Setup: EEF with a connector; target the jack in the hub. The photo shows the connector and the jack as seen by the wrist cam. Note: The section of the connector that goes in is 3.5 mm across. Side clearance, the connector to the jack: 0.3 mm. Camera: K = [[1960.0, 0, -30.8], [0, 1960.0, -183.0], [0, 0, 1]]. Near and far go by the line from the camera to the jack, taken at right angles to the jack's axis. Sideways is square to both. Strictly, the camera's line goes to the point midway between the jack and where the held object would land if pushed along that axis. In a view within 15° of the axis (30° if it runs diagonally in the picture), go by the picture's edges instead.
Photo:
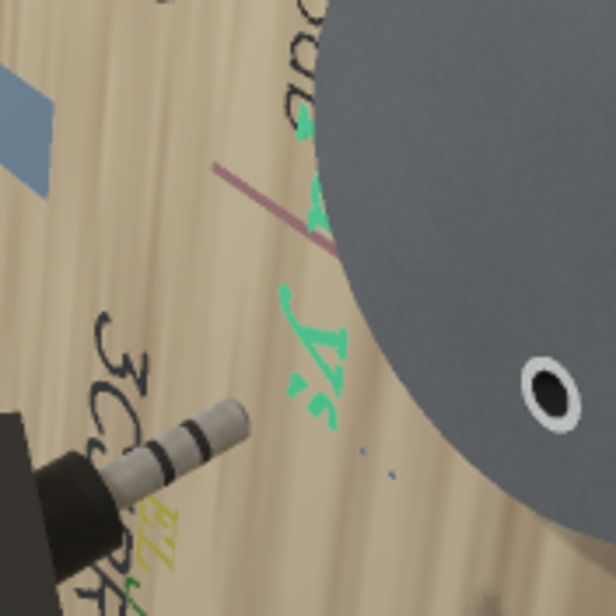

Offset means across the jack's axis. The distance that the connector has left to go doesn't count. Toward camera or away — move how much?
1.4 mm toward the camera.
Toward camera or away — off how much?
1.4 mm away from the camera.
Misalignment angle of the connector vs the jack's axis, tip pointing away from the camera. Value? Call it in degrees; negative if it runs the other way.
-11
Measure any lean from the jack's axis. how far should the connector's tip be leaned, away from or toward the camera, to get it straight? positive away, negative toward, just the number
+11°
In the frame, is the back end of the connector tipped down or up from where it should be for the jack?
down
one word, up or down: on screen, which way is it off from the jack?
up
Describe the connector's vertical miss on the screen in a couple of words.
Too far up
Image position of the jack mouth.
x=550, y=394
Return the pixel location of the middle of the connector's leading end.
x=241, y=415
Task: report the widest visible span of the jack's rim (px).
52
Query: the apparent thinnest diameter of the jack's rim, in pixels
33
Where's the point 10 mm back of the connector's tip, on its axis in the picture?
x=137, y=474
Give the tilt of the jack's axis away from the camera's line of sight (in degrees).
48
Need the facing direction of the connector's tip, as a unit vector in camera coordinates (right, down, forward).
[0.85, -0.33, 0.40]
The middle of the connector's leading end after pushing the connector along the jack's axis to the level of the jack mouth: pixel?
x=505, y=318
